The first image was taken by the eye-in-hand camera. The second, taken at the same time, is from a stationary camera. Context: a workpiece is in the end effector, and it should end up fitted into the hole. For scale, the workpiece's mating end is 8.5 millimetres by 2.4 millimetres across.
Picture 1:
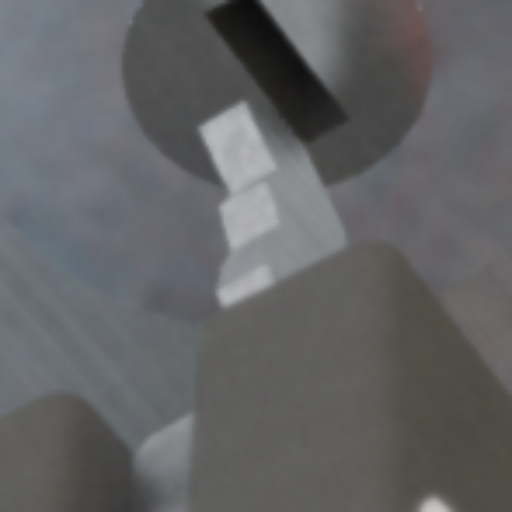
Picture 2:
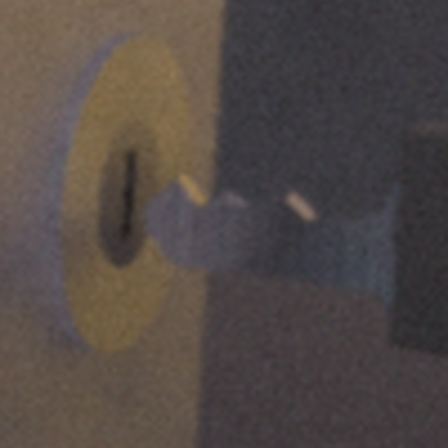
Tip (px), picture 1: (268, 142)
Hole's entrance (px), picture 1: (277, 67)
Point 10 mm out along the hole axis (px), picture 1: (282, 197)
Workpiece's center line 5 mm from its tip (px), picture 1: (275, 206)
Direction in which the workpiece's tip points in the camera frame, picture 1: [-0.09, -0.39, 0.92]
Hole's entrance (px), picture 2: (128, 193)
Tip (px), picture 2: (150, 215)
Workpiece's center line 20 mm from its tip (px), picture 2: (349, 240)
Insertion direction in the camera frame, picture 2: [-0.90, -0.08, 0.44]
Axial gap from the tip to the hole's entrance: 3.0 mm
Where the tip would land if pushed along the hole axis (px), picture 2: (121, 211)
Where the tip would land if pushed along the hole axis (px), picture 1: (267, 104)
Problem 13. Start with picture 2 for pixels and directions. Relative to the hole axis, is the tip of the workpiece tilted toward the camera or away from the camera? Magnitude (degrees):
Toward, 3°
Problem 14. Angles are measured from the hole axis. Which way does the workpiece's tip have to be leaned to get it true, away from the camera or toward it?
Away
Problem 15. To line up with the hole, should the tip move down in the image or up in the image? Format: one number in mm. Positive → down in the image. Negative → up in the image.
-1.7
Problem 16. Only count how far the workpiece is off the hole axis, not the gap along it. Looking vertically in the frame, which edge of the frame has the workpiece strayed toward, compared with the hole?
The bottom edge
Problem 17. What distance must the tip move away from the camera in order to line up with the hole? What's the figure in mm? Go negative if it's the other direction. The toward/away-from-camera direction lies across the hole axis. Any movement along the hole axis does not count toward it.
+1.2
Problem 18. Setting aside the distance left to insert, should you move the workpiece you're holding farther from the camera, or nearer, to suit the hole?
Farther
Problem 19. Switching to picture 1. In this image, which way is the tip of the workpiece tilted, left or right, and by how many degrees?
Left, 2 degrees
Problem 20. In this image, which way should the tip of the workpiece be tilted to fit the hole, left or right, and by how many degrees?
Right, 2 degrees
